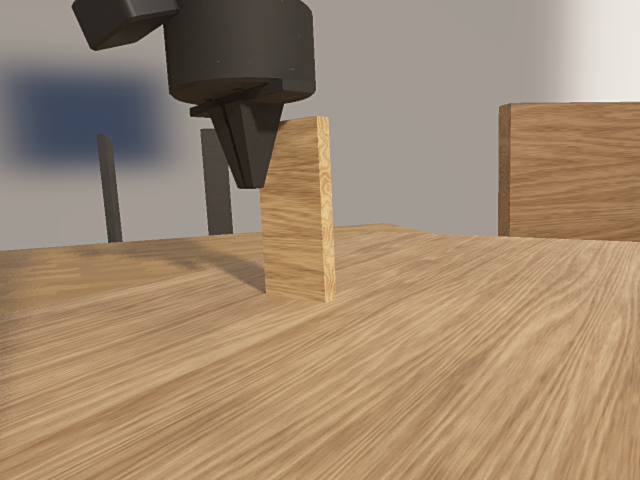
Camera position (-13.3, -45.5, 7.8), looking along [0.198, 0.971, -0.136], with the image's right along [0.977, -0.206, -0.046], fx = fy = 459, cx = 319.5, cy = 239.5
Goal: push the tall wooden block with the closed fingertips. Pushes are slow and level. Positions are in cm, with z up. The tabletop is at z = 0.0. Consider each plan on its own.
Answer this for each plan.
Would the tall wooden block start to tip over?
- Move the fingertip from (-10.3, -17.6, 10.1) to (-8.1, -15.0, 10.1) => Yes.
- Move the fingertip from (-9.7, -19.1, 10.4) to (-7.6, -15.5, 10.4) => Yes.
